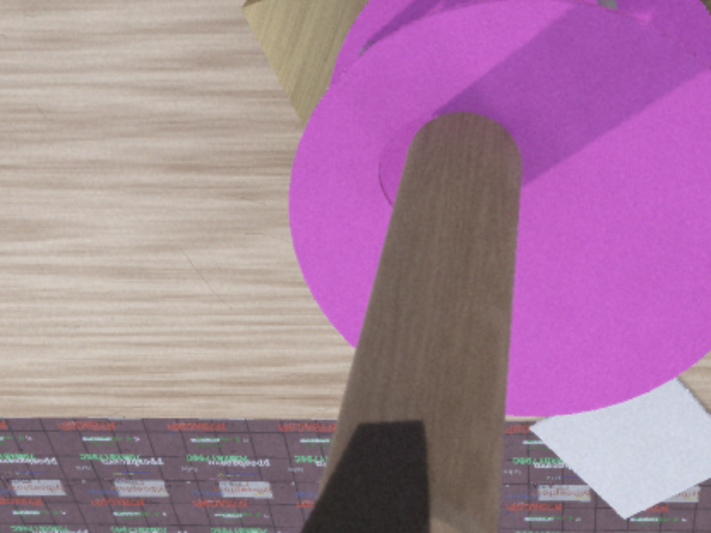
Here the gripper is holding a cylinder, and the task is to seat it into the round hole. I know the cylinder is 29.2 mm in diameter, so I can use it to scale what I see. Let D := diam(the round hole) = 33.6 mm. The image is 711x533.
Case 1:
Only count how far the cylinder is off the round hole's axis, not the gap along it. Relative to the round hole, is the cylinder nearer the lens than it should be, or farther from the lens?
Nearer
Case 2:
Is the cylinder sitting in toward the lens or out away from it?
in
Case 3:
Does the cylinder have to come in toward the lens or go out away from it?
out
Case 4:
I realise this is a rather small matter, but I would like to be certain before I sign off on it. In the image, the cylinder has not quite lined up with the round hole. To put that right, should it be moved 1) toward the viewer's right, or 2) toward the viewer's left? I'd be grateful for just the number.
2
